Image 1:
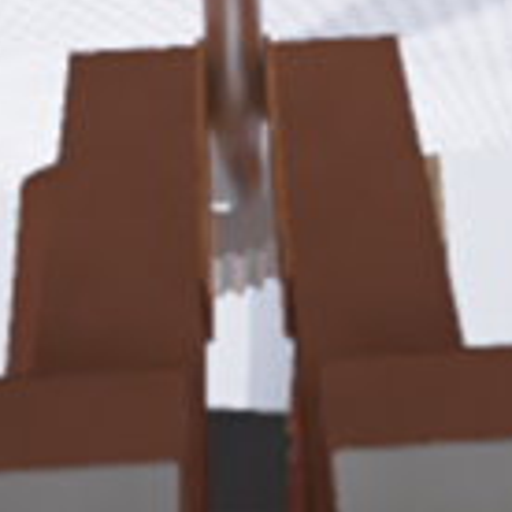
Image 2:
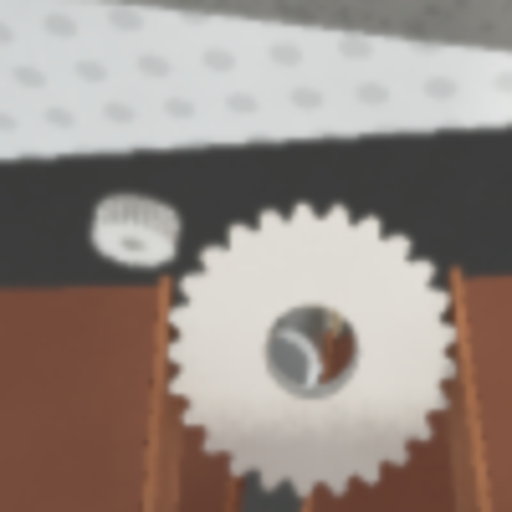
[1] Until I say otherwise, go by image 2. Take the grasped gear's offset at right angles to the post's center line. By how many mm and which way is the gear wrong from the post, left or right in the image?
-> 3 mm right
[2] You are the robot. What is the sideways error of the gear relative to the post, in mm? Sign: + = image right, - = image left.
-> +3 mm
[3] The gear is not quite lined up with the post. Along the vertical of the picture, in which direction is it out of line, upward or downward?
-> Upward
